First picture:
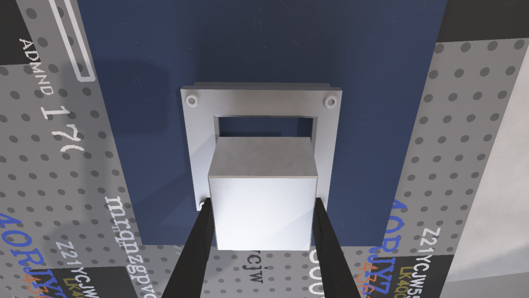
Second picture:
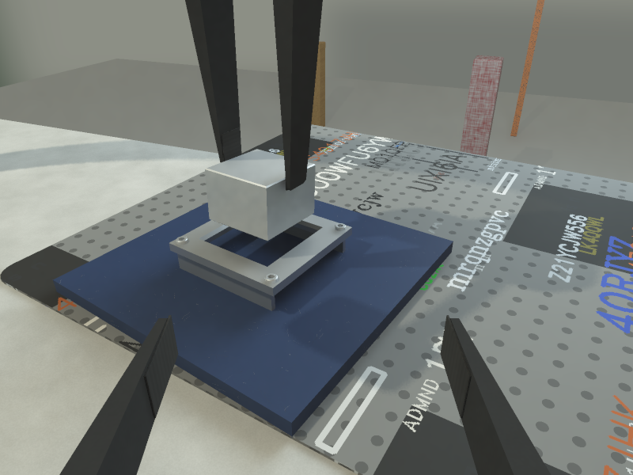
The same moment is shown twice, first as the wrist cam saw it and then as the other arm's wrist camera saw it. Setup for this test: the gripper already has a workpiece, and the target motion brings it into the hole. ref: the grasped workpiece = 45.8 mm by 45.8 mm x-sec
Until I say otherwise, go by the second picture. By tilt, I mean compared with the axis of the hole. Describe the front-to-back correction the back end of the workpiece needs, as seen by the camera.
Leaning toward the camera
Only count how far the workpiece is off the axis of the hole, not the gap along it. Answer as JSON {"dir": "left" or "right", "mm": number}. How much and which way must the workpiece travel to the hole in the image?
{"dir": "left", "mm": 1.2}
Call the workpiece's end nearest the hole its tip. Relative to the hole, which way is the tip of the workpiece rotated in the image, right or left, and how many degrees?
Left, 2 degrees
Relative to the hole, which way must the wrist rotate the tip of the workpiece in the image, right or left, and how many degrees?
Right, 2 degrees
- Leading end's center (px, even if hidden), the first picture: (264, 172)
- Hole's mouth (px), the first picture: (265, 159)
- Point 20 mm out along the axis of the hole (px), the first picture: (265, 180)
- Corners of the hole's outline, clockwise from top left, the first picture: (217, 118), (313, 119), (307, 195), (223, 195)
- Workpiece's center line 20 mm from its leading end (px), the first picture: (263, 197)
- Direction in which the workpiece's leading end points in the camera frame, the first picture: [0.01, -0.53, 0.85]
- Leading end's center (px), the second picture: (262, 216)
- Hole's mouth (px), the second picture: (261, 232)
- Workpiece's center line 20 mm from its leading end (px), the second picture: (261, 186)
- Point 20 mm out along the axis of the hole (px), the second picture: (259, 204)
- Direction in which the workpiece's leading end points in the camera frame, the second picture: [-0.02, 0.88, 0.48]
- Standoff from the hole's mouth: 10.9 mm
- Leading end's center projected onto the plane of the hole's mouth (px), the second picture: (263, 232)
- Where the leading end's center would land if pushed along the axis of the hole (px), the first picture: (264, 161)
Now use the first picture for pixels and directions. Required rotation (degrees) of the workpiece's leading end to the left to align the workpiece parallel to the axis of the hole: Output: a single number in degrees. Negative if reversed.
0
